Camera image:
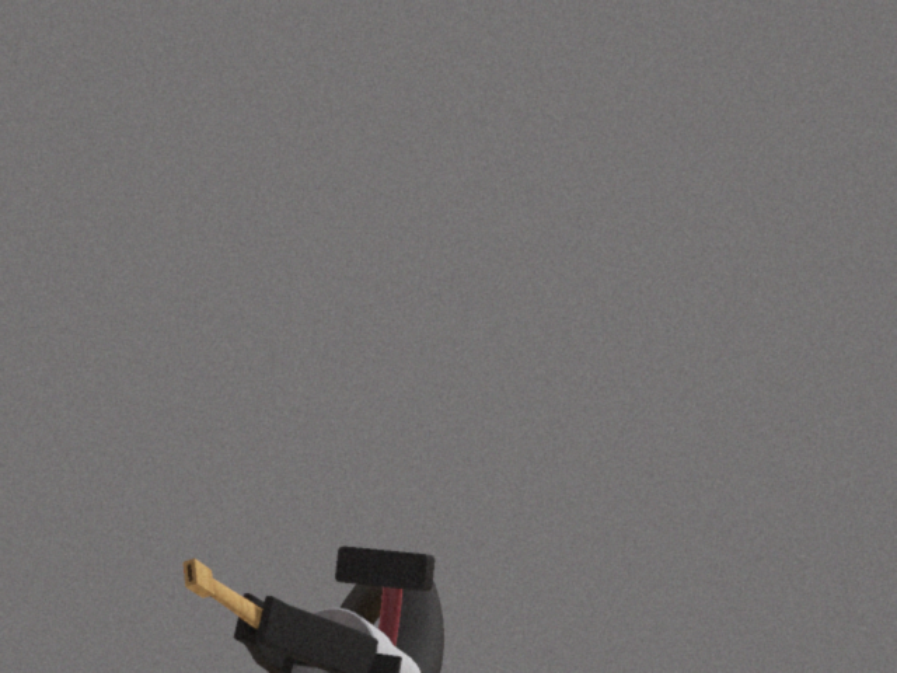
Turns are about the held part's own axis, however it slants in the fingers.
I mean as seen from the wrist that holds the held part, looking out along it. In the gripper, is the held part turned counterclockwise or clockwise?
Clockwise
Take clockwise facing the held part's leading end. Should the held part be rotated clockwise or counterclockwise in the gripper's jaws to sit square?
Clockwise
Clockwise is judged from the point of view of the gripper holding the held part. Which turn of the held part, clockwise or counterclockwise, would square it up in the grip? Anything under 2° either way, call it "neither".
Counterclockwise
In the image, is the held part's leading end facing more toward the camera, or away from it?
Toward
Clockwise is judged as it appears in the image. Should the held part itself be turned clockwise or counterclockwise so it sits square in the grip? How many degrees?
23° clockwise
